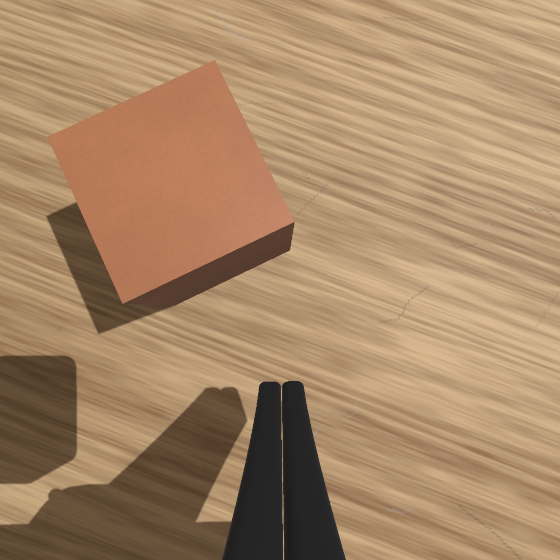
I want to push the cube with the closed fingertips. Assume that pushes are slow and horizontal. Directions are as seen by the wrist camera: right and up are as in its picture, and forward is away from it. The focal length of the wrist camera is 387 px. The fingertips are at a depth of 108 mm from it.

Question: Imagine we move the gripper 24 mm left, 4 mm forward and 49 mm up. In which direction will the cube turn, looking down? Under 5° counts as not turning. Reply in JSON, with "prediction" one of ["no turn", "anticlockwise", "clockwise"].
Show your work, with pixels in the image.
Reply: The push goes from (281, 403) to (198, 229).
In the image, it goes mostly up.
The center of mass is at (191, 204). Projected to the push's height, it's at (181, 193).
The push's line passes through the center of mass.
Pushing up, through the center of mass, slides it with almost no turn.
Answer: {"prediction": "no turn"}

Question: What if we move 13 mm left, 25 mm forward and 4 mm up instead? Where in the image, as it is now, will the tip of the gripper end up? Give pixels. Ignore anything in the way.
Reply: (243, 369)

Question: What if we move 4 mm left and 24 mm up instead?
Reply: (267, 317)

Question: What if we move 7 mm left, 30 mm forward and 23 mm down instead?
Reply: (262, 441)

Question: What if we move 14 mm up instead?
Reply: (281, 352)

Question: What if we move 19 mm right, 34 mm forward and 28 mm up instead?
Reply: (332, 296)

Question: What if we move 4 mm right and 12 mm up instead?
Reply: (294, 360)

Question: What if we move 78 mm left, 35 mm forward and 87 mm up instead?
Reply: (69, 136)

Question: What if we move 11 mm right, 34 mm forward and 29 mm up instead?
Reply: (311, 294)
